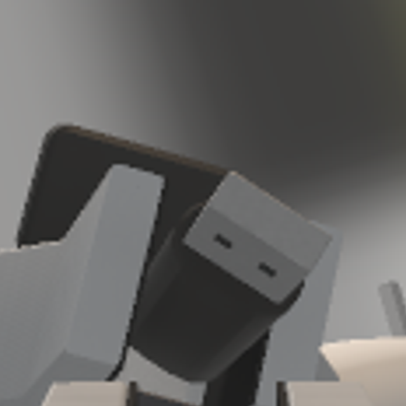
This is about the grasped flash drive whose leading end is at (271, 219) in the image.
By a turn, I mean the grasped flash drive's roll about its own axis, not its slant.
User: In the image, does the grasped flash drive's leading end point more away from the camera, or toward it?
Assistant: toward
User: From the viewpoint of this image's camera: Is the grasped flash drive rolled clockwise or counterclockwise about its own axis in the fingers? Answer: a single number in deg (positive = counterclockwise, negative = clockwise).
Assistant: -18
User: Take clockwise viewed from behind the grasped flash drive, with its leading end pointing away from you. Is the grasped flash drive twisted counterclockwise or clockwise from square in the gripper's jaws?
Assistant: counterclockwise
